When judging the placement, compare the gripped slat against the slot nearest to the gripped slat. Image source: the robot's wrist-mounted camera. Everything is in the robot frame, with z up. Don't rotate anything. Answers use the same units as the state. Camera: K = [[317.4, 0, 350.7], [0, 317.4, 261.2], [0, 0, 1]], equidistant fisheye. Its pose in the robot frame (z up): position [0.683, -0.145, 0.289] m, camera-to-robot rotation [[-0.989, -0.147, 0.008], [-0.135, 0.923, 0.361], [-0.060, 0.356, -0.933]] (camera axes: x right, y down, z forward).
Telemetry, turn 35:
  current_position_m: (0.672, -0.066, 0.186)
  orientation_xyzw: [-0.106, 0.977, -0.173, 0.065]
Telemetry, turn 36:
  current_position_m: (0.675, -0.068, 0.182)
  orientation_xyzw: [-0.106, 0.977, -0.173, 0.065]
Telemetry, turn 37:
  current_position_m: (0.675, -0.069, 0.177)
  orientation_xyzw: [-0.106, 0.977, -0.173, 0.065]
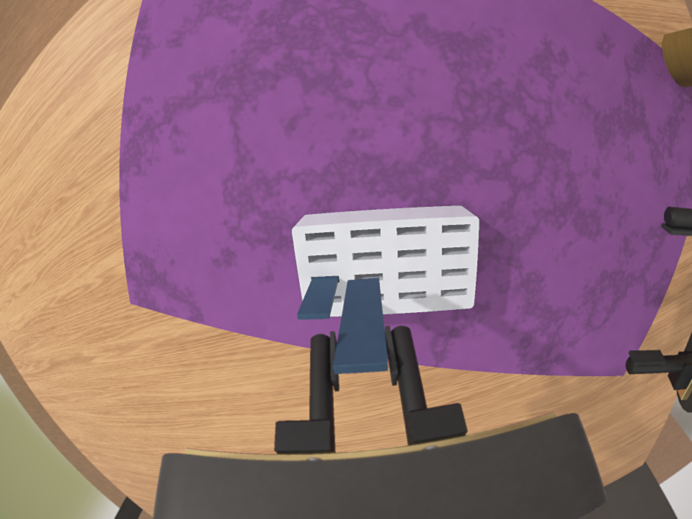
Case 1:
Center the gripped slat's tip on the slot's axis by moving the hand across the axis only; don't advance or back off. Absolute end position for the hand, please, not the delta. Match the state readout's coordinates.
(0.674, -0.073, 0.177)
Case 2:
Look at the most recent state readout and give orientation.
[-0.106, 0.977, -0.173, 0.065]
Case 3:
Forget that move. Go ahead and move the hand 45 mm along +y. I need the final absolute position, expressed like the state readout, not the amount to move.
(0.675, -0.024, 0.177)
